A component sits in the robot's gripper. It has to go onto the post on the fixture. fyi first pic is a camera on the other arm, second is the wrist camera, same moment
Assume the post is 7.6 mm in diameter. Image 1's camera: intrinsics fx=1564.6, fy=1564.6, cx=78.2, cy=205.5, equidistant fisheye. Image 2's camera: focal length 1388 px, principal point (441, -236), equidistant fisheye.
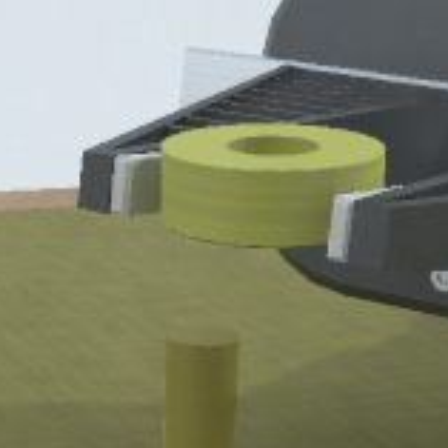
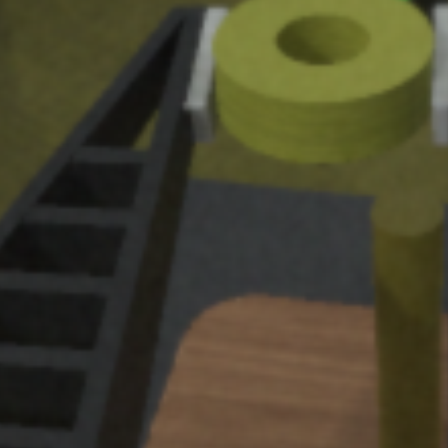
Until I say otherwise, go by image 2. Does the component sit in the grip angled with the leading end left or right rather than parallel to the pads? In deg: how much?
2° left
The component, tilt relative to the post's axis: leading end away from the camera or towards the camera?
Towards
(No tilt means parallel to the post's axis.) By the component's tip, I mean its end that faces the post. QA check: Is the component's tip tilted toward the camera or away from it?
The tip is tilted 3° toward the camera.
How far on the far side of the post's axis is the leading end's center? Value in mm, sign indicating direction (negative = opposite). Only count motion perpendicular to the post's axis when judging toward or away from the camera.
2.1
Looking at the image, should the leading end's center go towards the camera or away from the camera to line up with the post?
Towards
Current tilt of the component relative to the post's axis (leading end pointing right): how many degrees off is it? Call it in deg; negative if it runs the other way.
0
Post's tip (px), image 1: (203, 335)
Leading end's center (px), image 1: (271, 219)
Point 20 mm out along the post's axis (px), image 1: (209, 142)
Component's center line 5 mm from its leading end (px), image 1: (272, 169)
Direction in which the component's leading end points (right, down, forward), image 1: [0.02, 0.97, 0.24]
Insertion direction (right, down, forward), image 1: [-0.02, 0.98, 0.20]
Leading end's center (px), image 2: (325, 100)
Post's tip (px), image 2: (407, 211)
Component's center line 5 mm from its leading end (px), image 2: (323, 58)
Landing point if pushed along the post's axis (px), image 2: (330, 199)
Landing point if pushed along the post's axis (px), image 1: (265, 353)
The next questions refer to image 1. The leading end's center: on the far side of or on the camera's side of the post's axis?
Camera's side
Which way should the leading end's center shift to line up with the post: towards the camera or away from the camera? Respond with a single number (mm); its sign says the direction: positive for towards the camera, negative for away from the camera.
-5.3
